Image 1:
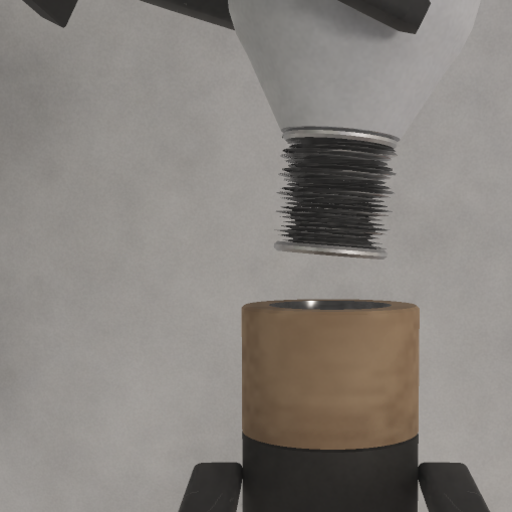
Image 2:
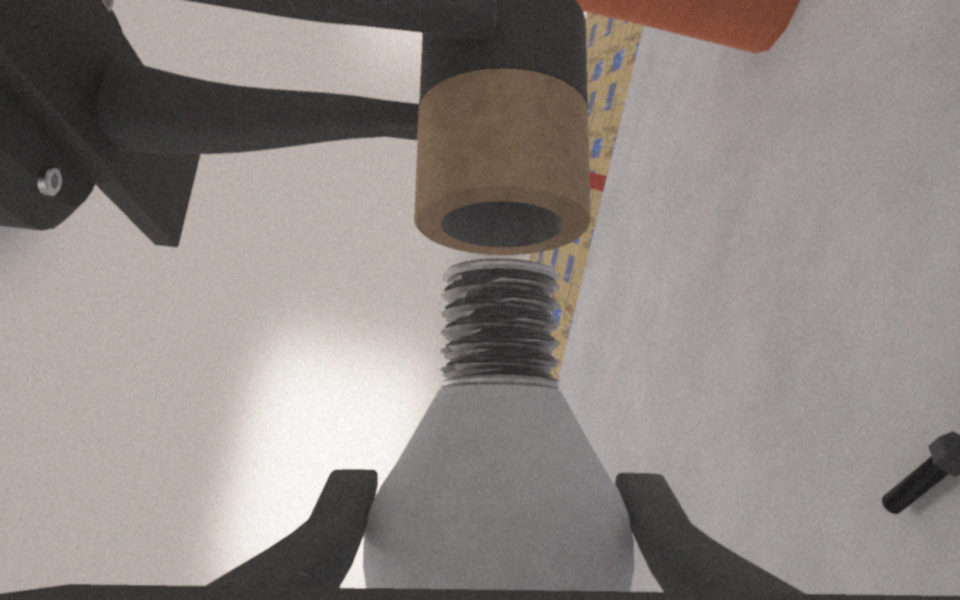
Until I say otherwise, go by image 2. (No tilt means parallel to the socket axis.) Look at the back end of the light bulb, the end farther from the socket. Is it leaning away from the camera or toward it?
Away
